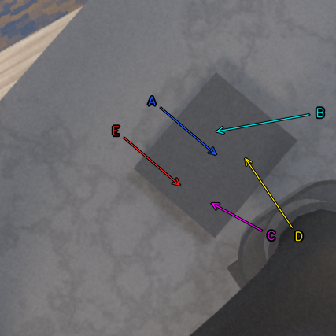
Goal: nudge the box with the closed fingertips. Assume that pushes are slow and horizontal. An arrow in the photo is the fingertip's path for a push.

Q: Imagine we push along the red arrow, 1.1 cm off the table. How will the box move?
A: It slides, and turns counterclockwise by about 25° (seen from above).
